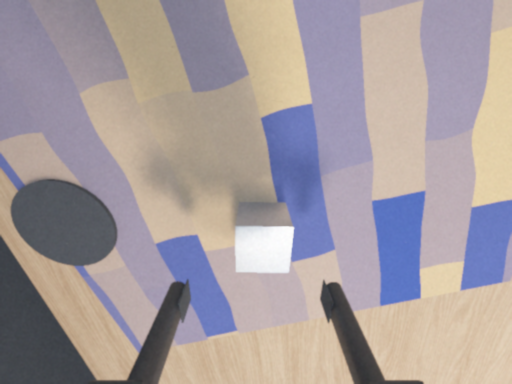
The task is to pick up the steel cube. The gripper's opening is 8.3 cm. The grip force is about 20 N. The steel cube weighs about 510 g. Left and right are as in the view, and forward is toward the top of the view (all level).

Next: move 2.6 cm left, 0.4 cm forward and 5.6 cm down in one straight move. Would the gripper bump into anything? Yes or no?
Yes
